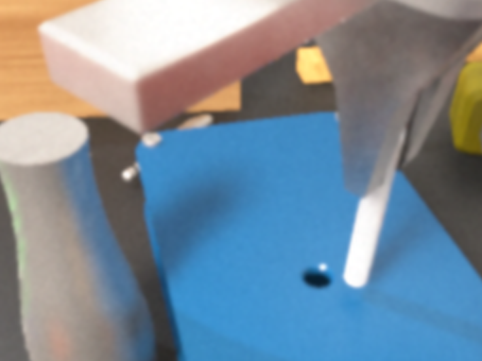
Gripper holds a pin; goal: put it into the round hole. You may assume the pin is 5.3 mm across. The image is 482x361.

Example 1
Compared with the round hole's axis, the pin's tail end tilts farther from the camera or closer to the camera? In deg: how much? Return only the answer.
closer, 3°
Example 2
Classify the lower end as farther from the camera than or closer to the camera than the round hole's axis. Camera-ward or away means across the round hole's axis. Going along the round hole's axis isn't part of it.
closer
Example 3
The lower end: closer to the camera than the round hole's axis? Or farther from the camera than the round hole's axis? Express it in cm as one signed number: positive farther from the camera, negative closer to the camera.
-0.3
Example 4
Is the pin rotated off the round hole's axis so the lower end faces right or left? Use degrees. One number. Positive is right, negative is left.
-1
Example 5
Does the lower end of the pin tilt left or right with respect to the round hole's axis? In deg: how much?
left, 1°
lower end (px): (356, 277)
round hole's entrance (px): (317, 276)
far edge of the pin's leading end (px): (357, 269)
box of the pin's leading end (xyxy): [345, 269, 367, 285]
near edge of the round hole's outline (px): (315, 286)
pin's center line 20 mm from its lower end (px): (371, 212)
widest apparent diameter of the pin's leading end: 23 px
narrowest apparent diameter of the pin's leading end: 16 px
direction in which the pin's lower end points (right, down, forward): [-0.04, 0.65, 0.76]
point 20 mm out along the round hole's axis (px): (326, 211)
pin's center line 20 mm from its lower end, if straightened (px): (370, 209)
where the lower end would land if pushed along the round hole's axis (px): (353, 290)
